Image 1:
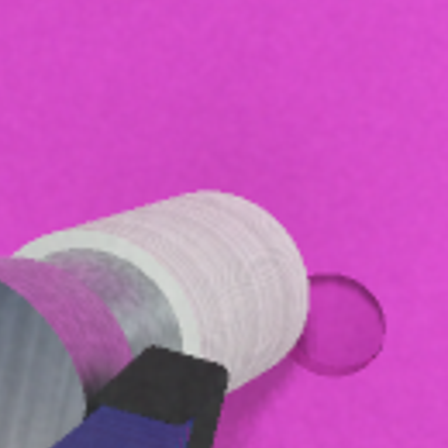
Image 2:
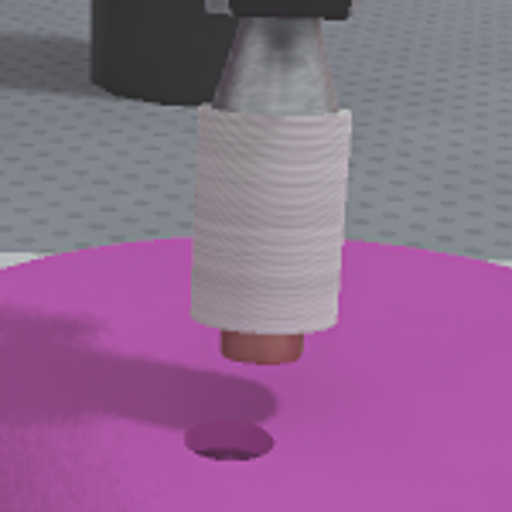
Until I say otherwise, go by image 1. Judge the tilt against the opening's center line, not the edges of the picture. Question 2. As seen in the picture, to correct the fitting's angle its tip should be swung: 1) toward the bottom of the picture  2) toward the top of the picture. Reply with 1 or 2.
2

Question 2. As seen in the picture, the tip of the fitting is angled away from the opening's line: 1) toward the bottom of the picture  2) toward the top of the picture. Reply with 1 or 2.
1

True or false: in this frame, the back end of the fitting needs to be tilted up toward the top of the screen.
False

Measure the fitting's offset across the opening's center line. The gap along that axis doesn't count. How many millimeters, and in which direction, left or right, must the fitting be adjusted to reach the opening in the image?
9.2 mm, right

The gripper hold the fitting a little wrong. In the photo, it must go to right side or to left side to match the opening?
Right side

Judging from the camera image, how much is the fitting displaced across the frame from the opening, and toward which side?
9.2 mm toward the left

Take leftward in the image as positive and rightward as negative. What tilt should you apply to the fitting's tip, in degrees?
8.9°

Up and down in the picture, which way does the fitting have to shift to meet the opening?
Down

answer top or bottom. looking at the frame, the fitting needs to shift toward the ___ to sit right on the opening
bottom

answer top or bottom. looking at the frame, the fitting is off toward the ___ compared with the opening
top
